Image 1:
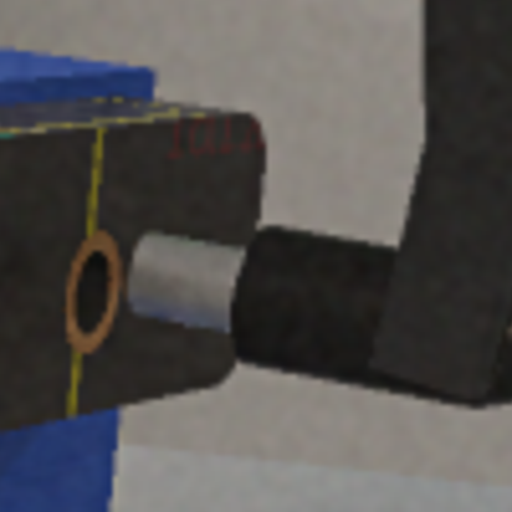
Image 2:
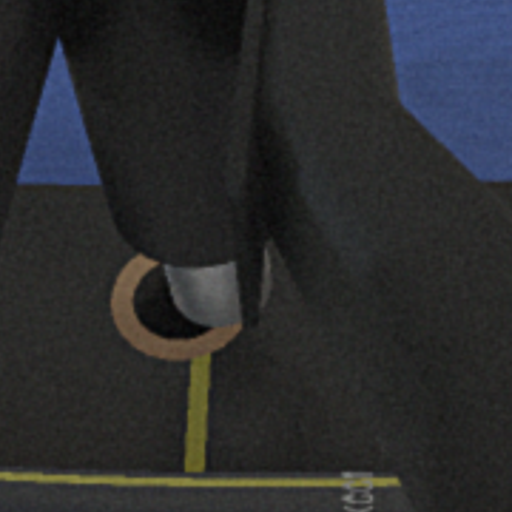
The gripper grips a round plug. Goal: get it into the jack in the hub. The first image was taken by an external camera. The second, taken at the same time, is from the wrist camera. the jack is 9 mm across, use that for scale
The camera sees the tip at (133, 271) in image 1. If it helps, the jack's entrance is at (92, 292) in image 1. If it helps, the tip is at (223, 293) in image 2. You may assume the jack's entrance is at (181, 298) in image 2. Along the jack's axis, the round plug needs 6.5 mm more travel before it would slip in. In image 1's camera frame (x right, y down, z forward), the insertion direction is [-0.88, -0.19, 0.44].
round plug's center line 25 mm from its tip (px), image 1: (360, 313)
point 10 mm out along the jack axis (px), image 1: (179, 306)
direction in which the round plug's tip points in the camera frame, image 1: [-0.89, -0.22, 0.40]
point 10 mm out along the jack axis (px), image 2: (167, 236)
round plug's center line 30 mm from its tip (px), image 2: (171, 46)
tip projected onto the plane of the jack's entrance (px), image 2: (230, 331)
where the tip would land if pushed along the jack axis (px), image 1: (76, 262)
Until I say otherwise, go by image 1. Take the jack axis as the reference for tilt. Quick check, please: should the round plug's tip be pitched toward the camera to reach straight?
No
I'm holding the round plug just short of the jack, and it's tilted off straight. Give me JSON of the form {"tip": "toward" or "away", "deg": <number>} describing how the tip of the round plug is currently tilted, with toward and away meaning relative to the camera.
{"tip": "toward", "deg": 2.3}
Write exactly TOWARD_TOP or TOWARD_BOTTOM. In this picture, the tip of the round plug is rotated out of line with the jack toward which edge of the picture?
TOWARD_TOP
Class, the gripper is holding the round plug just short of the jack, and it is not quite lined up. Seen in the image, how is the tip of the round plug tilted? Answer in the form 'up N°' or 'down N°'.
up 1.7°
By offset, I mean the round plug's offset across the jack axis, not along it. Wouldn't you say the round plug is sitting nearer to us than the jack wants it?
Yes
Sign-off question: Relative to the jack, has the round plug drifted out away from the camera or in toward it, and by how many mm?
In toward the camera, 5.1 mm
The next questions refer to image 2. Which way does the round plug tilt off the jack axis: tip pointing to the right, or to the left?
right
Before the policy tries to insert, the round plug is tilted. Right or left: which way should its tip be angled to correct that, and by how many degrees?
Left, 1.6 degrees
